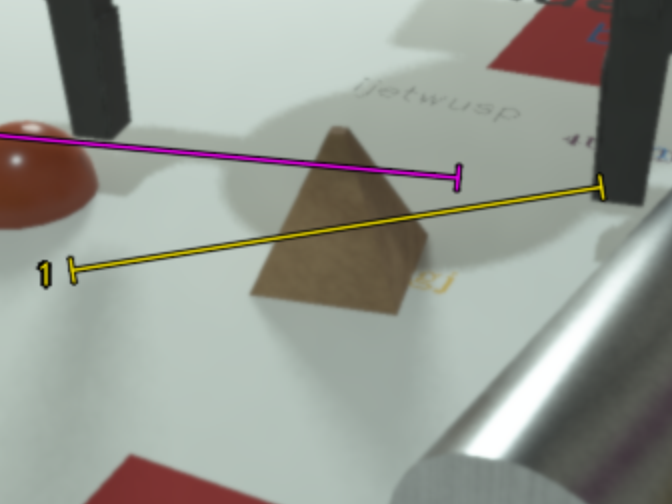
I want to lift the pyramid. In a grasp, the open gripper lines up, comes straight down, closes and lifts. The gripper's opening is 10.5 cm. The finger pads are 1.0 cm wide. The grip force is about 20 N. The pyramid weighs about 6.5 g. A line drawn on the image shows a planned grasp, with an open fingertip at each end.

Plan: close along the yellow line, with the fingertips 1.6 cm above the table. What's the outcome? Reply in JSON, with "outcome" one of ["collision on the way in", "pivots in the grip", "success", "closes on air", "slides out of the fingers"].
{"outcome": "slides out of the fingers"}
